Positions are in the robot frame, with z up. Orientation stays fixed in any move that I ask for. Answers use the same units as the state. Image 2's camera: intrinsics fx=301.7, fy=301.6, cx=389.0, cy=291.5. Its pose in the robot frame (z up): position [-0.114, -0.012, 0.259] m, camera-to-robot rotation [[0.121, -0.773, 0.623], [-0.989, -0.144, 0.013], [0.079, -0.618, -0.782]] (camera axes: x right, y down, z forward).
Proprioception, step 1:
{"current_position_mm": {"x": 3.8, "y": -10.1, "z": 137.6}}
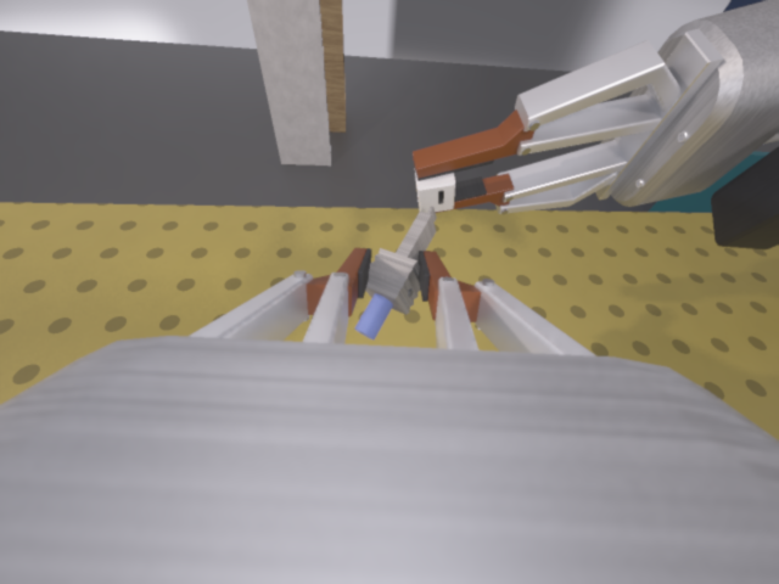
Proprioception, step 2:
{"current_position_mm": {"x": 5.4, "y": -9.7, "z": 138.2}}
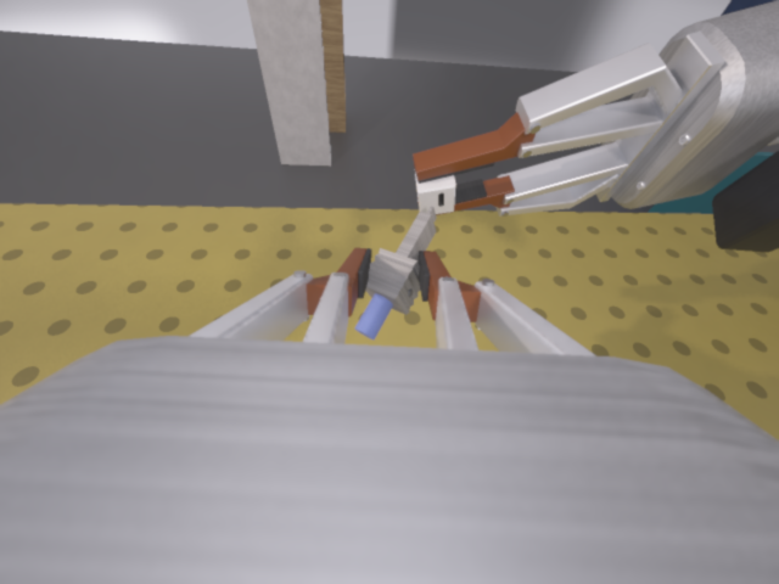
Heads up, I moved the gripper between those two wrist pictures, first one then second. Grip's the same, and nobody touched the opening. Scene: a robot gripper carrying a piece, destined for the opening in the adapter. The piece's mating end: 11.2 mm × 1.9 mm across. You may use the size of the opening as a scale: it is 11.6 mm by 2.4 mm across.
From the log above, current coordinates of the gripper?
{"x": 5.4, "y": -9.7, "z": 138.2}
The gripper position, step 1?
{"x": 3.8, "y": -10.1, "z": 137.6}
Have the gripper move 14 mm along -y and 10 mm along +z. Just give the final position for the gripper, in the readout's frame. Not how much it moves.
{"x": 5.4, "y": -23.7, "z": 148.2}
